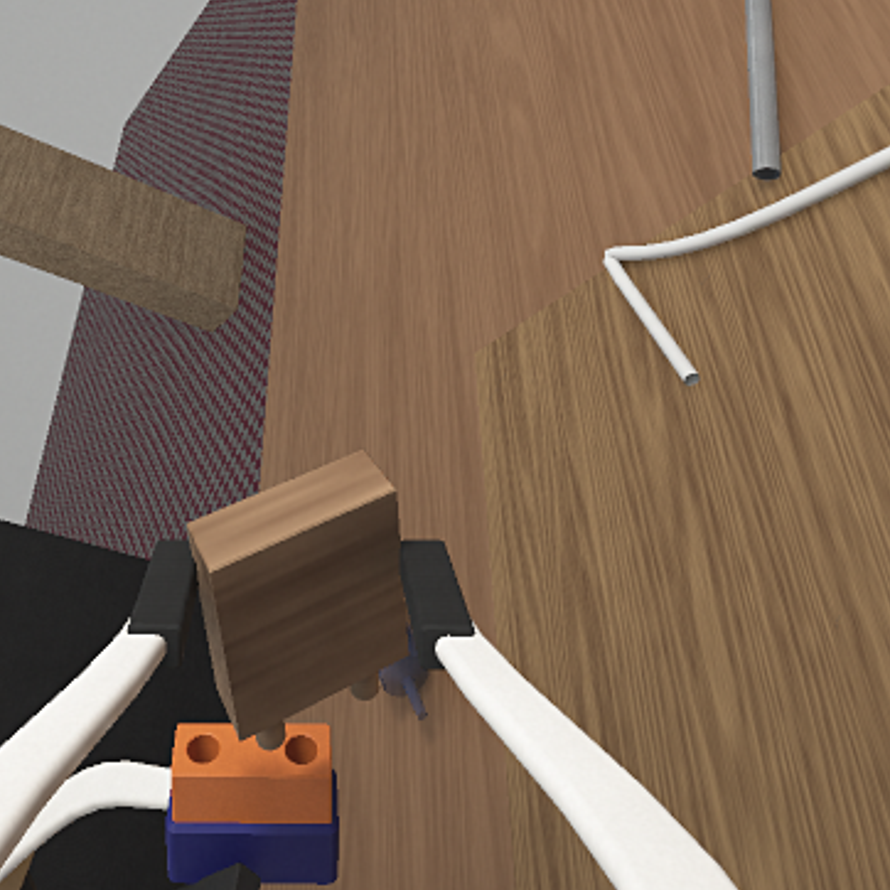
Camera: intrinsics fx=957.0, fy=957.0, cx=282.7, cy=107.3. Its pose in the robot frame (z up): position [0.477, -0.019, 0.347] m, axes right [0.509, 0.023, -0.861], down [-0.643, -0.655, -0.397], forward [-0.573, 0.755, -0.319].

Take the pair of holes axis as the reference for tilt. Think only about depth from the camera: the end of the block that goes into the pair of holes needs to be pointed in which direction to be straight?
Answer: Toward the camera
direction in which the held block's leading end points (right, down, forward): [0.10, 0.92, 0.38]
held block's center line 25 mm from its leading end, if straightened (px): (319, 609)
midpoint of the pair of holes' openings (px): (252, 748)
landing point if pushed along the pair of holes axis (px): (318, 788)

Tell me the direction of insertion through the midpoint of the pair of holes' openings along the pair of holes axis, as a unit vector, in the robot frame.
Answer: [-0.76, -0.45, -0.47]

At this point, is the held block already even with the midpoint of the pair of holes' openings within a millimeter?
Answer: no

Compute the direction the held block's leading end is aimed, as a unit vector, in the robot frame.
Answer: [-0.76, -0.31, -0.57]

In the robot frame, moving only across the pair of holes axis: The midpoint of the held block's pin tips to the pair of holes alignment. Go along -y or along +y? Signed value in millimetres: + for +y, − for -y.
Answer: +8.1

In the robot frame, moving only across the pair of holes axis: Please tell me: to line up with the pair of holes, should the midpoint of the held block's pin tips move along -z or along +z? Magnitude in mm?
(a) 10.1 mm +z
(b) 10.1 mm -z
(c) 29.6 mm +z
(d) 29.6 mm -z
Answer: a

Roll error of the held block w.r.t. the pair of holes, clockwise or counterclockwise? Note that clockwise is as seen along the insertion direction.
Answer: counterclockwise

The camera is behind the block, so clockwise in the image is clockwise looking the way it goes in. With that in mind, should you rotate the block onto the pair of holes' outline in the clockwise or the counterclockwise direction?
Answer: Rotate it in the clockwise direction.

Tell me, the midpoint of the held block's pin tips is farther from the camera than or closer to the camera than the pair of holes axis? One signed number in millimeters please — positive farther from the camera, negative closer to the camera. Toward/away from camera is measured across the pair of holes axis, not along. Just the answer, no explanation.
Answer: -9.6

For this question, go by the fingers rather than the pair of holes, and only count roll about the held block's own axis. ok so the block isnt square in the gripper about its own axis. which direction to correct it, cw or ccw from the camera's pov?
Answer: cw
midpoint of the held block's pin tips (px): (318, 712)
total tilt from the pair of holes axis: 10.1°
